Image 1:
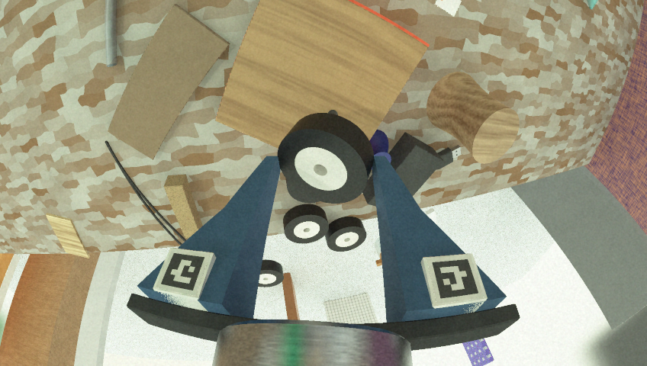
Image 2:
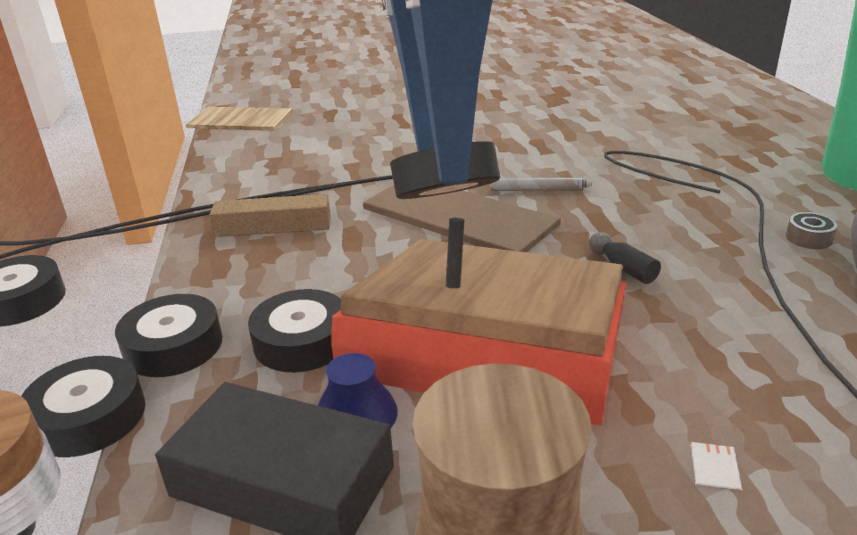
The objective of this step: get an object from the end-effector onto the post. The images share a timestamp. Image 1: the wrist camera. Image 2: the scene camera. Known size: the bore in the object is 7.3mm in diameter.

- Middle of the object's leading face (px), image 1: x=330, y=151
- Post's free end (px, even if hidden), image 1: x=331, y=132
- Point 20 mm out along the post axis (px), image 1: x=330, y=148
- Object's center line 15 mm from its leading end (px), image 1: x=321, y=168
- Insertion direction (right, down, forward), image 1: [0.02, -0.54, 0.84]
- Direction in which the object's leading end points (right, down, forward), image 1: [0.32, -0.65, 0.69]
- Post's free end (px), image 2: x=456, y=219
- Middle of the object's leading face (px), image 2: x=448, y=189
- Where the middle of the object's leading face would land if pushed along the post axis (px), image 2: x=446, y=219
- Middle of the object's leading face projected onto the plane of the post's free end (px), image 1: x=331, y=140
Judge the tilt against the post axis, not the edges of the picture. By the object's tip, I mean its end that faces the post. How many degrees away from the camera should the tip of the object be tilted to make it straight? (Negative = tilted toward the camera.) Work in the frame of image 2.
15°
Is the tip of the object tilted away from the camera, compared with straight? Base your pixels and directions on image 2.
No
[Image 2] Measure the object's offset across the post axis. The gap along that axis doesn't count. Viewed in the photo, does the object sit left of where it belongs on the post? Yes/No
Yes
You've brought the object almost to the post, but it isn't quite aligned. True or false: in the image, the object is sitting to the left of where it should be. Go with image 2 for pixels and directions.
True
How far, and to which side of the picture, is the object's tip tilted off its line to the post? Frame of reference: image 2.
13° to the right
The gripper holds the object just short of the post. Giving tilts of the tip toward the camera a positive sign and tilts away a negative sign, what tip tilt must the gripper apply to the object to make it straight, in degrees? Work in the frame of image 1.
-12°
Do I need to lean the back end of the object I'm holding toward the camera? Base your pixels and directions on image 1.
Yes.
